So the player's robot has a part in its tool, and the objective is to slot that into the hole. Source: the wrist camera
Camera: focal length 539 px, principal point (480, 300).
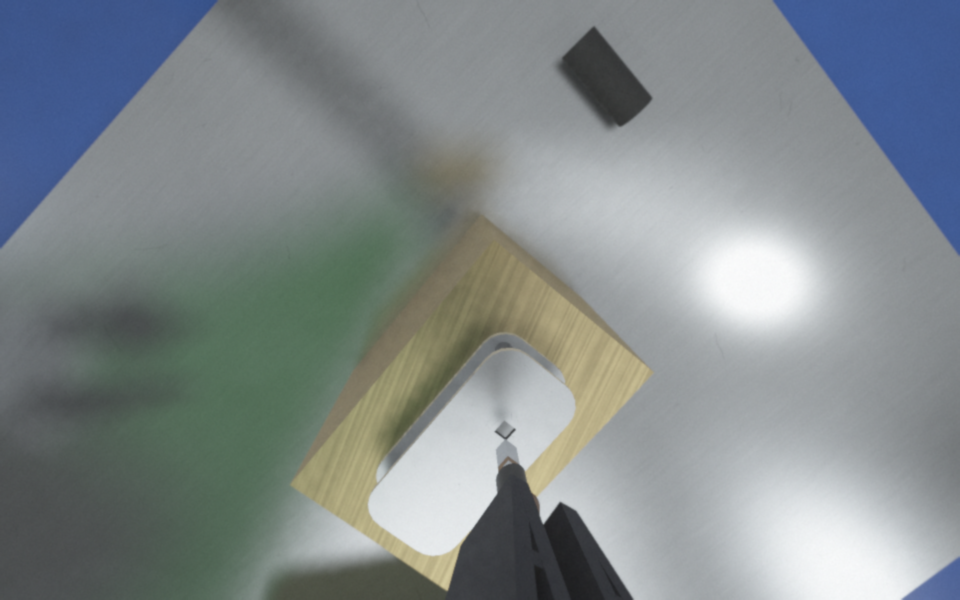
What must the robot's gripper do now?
It's lined up and straight, so guide it straight in.
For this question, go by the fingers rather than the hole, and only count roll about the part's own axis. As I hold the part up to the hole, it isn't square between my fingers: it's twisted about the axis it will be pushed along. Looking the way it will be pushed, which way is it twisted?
Clockwise
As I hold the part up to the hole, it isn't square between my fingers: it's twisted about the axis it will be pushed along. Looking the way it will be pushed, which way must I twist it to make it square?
Counterclockwise
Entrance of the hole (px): (505, 430)
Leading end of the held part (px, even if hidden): (505, 447)
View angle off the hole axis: 27 degrees
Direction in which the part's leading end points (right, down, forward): [-0.03, -0.21, 0.98]
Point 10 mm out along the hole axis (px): (508, 450)
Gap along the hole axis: 7.7 mm
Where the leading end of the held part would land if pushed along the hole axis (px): (503, 432)
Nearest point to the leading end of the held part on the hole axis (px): (507, 445)
